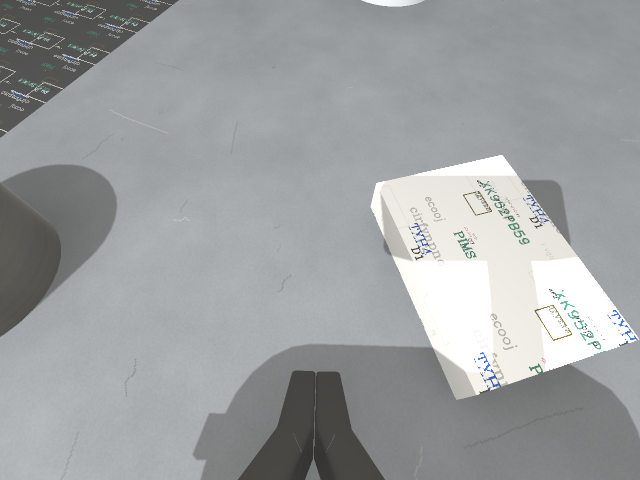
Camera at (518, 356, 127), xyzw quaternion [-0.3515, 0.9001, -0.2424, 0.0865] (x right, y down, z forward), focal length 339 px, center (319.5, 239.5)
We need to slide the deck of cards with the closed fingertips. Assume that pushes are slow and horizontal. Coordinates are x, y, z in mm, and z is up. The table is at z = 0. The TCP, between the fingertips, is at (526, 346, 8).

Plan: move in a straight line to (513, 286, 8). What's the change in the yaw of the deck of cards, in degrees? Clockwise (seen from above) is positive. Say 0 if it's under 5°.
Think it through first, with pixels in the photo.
The push goes from (315, 387) to (449, 287).
In the photo, it goes mostly right.
The center of mass is at (482, 261).
The push's line passes through the center of mass.
Pushing right, through the center of mass, slides it with almost no turn.
Answer: 0

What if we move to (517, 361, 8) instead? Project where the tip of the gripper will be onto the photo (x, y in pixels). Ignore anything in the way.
(305, 451)
